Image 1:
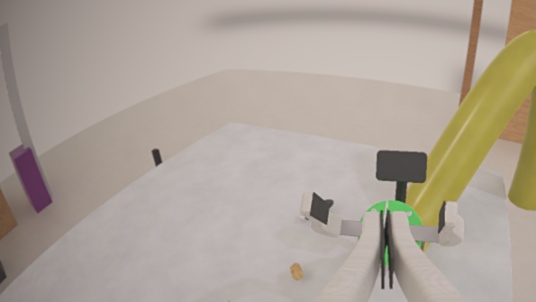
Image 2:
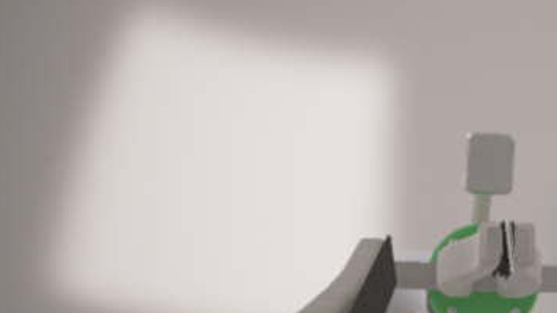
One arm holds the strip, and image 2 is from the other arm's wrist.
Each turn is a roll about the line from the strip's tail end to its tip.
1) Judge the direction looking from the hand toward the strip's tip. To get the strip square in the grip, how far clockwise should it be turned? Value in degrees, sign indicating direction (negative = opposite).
-7
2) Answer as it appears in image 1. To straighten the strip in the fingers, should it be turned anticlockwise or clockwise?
Anticlockwise
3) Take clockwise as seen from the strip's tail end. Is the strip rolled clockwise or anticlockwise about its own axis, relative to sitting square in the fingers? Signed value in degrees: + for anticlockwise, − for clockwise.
-7
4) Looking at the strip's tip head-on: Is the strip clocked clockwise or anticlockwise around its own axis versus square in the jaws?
Anticlockwise
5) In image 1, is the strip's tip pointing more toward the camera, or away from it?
Away
